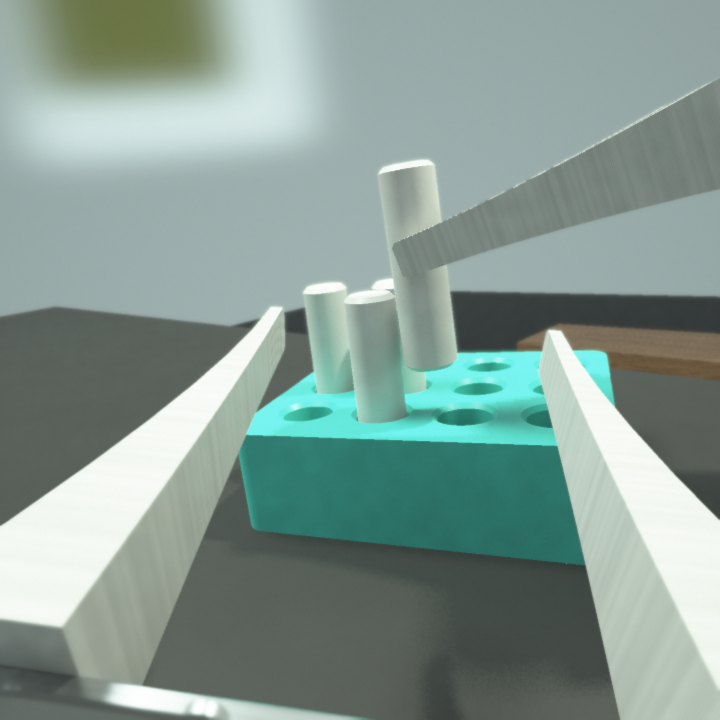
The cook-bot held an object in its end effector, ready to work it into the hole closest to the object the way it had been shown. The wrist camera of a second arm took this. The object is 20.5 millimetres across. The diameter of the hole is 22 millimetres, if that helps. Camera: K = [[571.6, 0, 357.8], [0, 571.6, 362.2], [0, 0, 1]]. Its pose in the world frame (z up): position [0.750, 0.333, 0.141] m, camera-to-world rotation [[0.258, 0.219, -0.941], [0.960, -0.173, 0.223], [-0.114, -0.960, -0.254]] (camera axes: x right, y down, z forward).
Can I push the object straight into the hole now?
Not yet. Tilt the object's top 2.6 deg right, pivoting on its leading end. Shift the object 11.2 mm right. Then slide it straight in.
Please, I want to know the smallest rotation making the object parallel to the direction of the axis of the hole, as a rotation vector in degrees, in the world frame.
[-2, 1, 0]
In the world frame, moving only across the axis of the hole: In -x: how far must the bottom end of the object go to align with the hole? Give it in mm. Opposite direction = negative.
-4.1
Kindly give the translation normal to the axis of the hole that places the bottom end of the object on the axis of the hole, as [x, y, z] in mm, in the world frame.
[4.1, 10.4, 0.0]
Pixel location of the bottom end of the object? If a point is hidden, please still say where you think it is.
[431, 365]
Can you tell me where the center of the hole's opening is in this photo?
[464, 413]
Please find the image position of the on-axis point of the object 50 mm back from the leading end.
[414, 235]
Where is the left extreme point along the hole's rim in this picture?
[436, 415]
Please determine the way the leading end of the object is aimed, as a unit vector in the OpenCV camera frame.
[0.16, 0.96, 0.25]
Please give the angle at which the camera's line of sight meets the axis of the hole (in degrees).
69.3 deg
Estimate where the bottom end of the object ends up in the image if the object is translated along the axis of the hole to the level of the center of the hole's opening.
[436, 415]
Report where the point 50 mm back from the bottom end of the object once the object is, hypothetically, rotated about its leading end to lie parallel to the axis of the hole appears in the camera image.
[420, 234]
